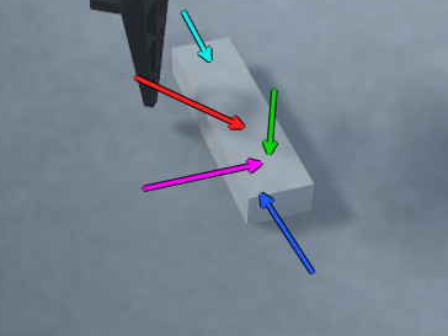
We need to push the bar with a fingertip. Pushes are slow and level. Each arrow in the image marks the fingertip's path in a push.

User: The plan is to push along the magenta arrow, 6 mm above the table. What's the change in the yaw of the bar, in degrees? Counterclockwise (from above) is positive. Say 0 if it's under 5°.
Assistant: 19

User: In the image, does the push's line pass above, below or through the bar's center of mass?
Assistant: Below it

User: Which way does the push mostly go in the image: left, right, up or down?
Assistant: right

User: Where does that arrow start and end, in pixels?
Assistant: From [144, 188] to [259, 163]
